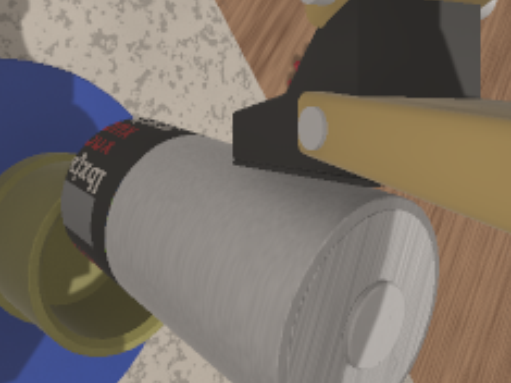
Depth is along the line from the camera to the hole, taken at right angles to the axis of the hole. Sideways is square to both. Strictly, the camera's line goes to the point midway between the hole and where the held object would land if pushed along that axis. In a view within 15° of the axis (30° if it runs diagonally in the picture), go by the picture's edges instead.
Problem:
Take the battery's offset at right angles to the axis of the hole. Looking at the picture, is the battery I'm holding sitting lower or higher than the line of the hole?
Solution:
higher

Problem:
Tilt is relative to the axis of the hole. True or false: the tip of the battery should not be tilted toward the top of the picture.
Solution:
True

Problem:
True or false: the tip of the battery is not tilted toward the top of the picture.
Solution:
False

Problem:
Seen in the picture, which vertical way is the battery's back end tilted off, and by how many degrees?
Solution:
Down, 9°
